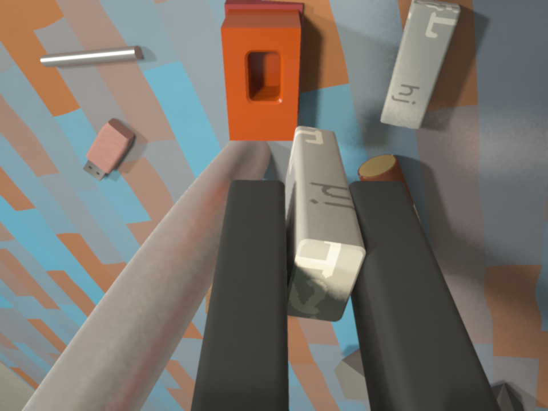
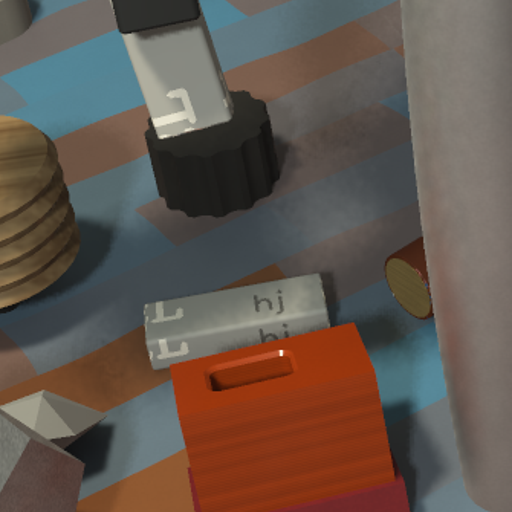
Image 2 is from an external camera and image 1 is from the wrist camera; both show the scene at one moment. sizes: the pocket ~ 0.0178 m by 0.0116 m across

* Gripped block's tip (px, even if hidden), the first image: [309, 157]
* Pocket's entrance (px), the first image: [264, 78]
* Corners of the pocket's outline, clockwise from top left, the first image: [246, 52], [281, 52], [280, 102], [249, 102]
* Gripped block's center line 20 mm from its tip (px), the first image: [313, 200]
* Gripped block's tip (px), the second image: [196, 123]
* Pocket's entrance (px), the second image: [250, 370]
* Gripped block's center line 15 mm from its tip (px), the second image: [173, 56]
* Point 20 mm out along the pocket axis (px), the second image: [231, 285]
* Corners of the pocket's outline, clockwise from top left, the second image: [207, 368], [287, 349], [294, 371], [212, 391]
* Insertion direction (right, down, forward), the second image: [0.16, 0.90, 0.41]
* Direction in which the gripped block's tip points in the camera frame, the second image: [0.26, 0.86, 0.44]
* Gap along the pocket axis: 52.2 mm
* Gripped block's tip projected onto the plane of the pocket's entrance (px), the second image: [246, 345]
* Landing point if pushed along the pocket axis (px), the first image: [300, 80]
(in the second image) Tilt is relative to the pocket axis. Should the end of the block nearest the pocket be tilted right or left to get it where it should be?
left
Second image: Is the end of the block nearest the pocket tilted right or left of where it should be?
right
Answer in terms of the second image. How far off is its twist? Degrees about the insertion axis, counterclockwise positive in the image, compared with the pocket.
-9
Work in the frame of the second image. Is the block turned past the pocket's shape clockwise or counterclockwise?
clockwise
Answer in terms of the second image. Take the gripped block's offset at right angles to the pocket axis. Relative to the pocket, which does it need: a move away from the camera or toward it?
toward
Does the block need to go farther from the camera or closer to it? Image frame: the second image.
Closer to the camera, by 12.9 mm.
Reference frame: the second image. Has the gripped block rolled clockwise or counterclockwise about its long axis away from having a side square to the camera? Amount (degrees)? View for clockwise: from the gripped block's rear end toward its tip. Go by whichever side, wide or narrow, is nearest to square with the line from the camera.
Clockwise, 9 degrees
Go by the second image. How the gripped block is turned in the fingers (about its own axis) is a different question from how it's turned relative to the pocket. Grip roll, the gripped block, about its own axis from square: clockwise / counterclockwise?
Clockwise
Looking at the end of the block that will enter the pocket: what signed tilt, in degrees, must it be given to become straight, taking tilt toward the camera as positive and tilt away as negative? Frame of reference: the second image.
2°
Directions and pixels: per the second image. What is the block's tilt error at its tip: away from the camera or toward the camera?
The tip is off by 2° away from the camera.
